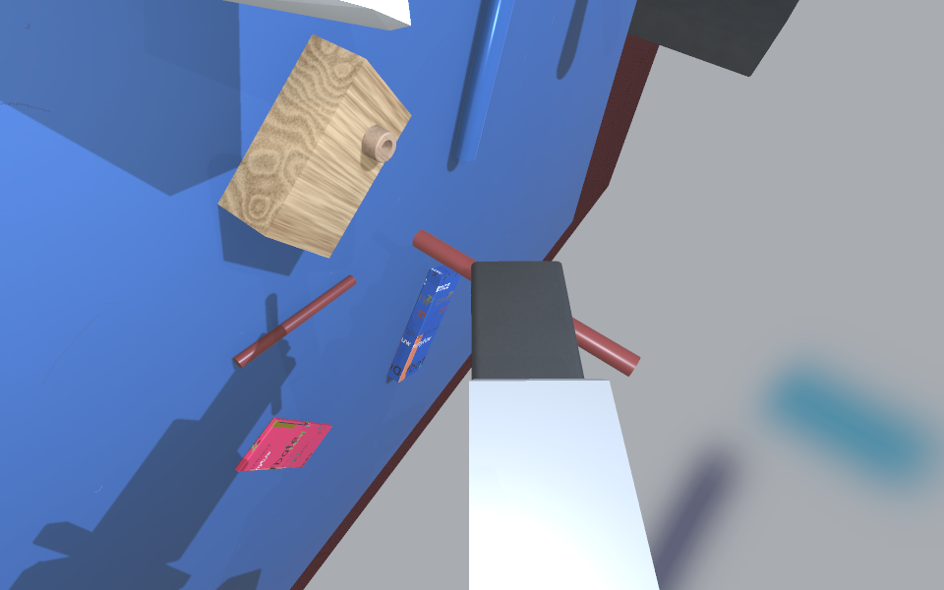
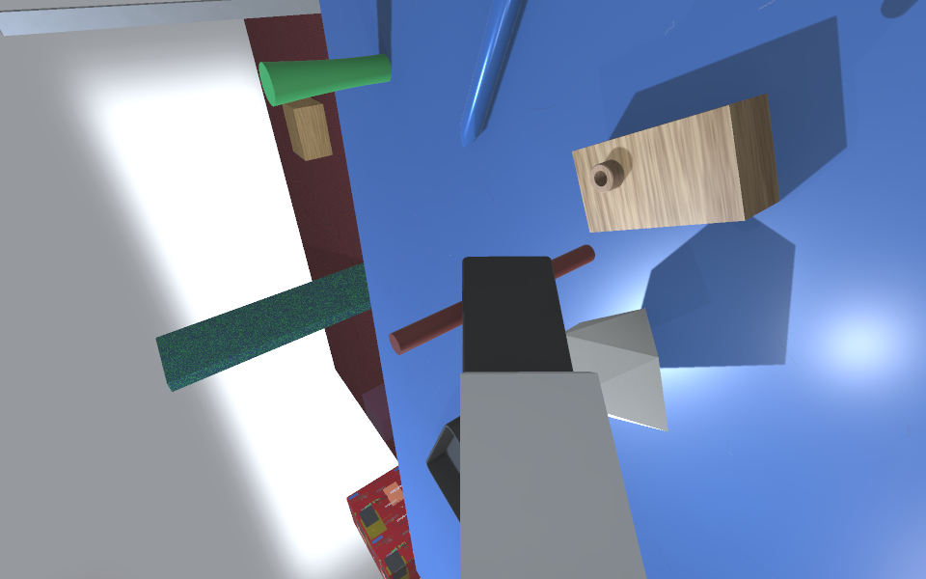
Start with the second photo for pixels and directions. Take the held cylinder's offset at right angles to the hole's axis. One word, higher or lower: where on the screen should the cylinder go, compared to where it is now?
higher
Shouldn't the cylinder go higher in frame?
Yes
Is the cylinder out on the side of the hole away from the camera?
No
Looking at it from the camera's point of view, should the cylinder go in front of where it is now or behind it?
behind
